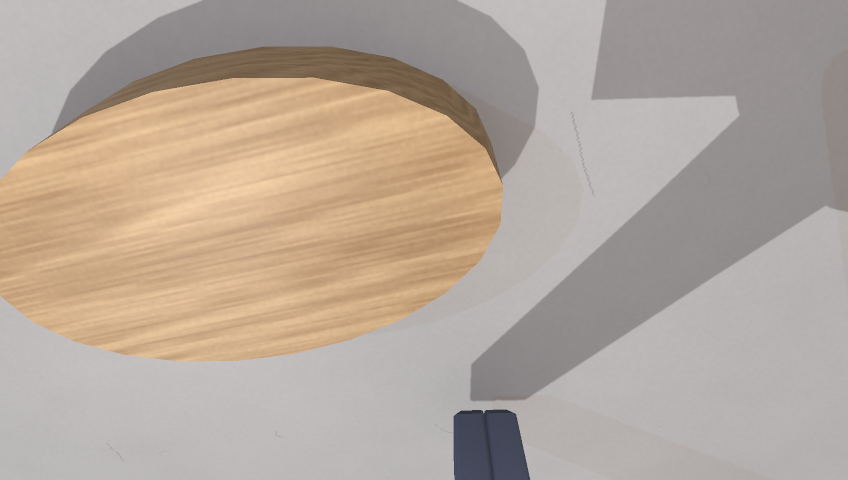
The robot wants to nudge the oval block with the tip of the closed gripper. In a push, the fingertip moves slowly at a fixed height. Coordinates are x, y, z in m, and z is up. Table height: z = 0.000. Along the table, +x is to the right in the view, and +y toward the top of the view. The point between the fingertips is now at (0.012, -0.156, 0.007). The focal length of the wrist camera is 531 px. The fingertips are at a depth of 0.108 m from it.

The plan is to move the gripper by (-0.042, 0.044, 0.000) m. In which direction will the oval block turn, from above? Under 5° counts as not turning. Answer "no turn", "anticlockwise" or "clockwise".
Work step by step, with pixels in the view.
The push goes from (483, 424) to (232, 249).
In the view, it goes mostly left.
The center of mass is at (248, 217).
The push's line passes below the center of mass.
Pushing left, below the center of mass, turns it clockwise.
Answer: clockwise

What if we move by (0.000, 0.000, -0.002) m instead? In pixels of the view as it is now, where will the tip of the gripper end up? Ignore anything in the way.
(482, 416)

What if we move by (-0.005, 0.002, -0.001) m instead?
(458, 416)
